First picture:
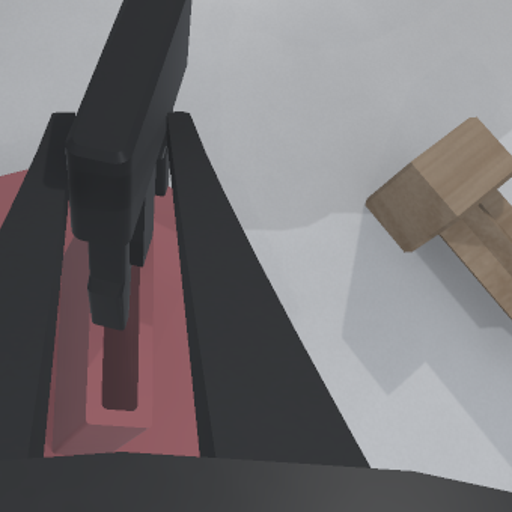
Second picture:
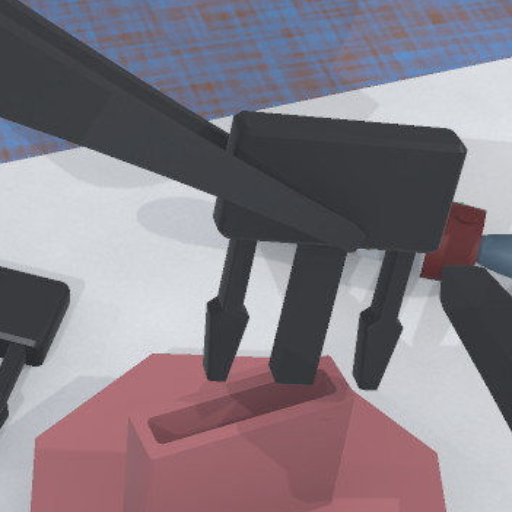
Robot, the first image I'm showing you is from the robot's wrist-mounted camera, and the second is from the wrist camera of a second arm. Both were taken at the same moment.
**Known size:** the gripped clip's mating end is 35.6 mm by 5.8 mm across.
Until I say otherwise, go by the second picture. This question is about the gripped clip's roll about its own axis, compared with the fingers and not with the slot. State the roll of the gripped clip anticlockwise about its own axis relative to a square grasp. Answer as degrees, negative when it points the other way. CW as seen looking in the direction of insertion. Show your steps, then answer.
Across its bottom, its midline runs from (204, 371) to (373, 382)
Square in the fingers, that would run from (212, 385) to (364, 369)
So it's rolled about 16° clockwise
Answer: -16
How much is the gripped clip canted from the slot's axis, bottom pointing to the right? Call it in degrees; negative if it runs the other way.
-4
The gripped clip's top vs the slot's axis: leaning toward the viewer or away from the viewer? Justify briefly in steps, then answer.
If it were straight, the gripped clip would be seen about 40° from end-on
It's seen about 59° from end-on
Its top leans 59 - 40 = 19° away from the viewer, so its bottom points toward the viewer
Answer: Away
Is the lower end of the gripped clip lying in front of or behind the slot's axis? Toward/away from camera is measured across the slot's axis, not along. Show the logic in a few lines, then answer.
The second picture: bottom at (290, 377), slot at (242, 405)
The first picture: bottom at (132, 248), slot at (122, 304)
Let g be the gap along the axis, d the offset away from the second picture's camera, and s the offset to the right in the second picture
s ≈ 7.6 mm
In the second picture it looks 6.5 mm out along the axis: 0.63 g + 0.78 d - 0.02 s = 6.5
In the first picture it looks -4.9 mm across the axis (right is positive): -1.0 d - 0.07 s = -4.9
Solving: g = 5.2 mm, d = 4.4 mm
Answer: Behind
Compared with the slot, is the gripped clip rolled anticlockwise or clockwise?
Clockwise
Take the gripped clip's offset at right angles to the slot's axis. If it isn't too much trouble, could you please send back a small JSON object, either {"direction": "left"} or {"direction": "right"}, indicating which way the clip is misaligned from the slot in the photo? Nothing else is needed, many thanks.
{"direction": "right"}
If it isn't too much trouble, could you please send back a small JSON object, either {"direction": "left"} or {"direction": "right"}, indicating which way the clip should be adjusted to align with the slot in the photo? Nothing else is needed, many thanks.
{"direction": "left"}
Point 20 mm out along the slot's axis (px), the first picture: (151, 269)
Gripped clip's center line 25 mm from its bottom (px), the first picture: (133, 160)
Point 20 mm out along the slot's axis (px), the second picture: (253, 334)
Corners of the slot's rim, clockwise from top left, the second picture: (145, 419), (323, 367), (338, 392), (158, 445)
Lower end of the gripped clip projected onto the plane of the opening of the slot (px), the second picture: (287, 394)
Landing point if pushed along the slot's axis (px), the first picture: (125, 258)
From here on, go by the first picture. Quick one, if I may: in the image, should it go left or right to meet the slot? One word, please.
left
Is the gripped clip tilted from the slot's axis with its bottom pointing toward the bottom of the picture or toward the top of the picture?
Down
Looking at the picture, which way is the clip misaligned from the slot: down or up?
Up
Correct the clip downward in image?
Yes
